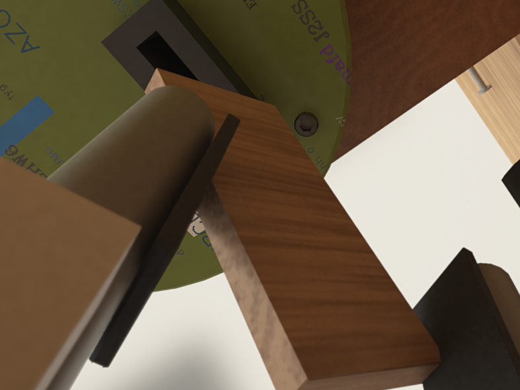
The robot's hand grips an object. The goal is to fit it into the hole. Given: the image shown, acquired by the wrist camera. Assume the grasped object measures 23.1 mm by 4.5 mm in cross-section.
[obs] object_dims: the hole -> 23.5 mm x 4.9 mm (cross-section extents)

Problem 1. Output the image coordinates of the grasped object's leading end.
[214, 98]
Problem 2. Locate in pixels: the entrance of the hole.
[191, 91]
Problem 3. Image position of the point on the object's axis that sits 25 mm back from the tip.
[270, 197]
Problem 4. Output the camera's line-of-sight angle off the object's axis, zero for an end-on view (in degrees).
39.0
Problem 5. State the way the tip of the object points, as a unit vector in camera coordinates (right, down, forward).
[-0.46, -0.65, 0.61]
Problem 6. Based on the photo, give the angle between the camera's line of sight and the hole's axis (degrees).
19.9
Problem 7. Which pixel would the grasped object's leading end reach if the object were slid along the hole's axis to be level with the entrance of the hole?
[223, 86]
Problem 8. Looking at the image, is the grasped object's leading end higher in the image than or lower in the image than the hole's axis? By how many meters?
0.001 m higher
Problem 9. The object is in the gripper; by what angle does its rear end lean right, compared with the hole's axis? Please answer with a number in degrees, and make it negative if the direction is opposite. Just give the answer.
26.4
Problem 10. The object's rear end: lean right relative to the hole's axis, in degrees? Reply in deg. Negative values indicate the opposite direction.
26.4
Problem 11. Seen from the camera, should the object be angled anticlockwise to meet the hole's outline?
No
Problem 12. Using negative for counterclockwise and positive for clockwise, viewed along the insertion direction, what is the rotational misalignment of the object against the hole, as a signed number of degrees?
-21.6°
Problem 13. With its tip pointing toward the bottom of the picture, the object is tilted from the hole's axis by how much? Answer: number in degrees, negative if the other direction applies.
-20.9
